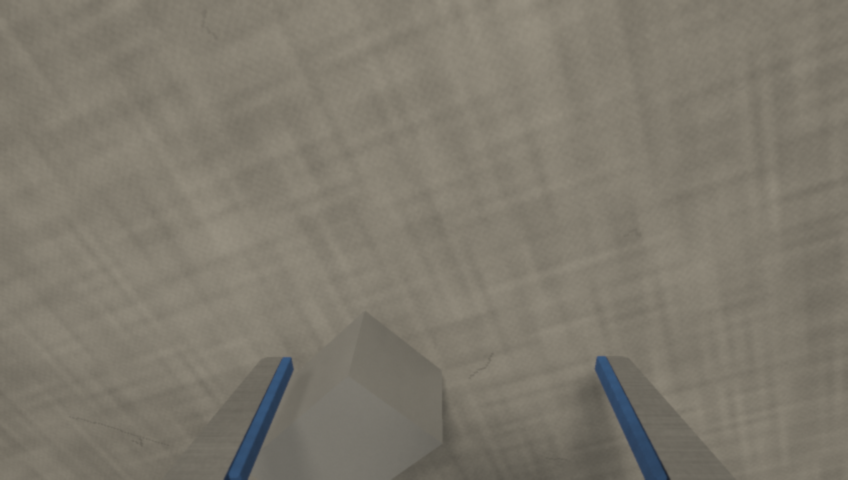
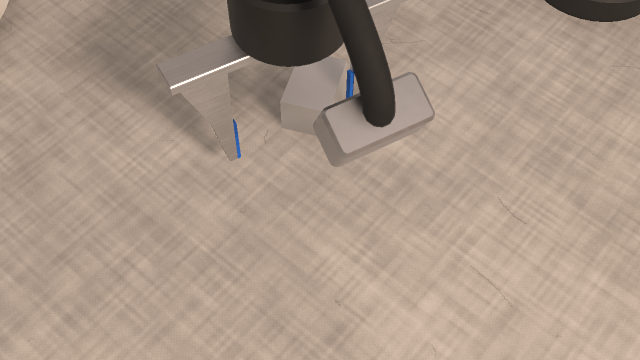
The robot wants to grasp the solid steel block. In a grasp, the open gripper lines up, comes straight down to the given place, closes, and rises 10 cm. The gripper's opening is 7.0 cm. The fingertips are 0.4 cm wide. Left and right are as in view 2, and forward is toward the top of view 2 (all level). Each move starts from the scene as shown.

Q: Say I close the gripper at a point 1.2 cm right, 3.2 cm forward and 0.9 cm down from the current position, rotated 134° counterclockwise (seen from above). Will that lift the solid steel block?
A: Yes.

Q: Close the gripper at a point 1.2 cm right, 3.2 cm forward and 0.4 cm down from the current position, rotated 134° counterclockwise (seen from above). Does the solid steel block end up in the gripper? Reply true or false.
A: true

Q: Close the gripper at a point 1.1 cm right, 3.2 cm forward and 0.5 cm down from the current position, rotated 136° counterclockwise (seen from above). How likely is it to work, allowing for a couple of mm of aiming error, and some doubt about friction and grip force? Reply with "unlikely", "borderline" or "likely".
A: likely

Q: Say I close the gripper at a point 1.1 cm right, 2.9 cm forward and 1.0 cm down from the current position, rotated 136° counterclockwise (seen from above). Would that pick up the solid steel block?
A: Yes

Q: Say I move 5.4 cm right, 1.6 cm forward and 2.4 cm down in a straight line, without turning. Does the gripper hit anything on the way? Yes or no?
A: Yes

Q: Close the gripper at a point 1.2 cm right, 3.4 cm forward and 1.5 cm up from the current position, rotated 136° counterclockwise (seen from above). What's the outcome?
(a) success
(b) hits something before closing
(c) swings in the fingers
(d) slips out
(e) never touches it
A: e

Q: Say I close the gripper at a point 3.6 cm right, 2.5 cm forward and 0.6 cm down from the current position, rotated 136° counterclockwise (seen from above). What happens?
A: A finger hits the solid steel block on the way in.

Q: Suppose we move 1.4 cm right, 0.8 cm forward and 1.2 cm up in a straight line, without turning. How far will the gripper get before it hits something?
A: All the way

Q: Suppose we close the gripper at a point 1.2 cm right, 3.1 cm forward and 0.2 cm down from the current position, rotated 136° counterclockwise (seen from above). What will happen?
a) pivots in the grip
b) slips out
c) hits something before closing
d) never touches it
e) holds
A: e

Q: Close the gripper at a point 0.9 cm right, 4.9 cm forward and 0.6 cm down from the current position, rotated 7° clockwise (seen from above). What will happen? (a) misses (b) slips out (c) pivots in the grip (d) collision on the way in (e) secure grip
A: b

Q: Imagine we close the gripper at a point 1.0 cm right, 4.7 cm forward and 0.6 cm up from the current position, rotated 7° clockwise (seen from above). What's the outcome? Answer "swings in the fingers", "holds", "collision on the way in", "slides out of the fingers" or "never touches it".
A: slides out of the fingers

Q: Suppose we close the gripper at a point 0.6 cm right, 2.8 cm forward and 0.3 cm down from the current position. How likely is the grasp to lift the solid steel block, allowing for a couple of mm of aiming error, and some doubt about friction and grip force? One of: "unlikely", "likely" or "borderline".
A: likely
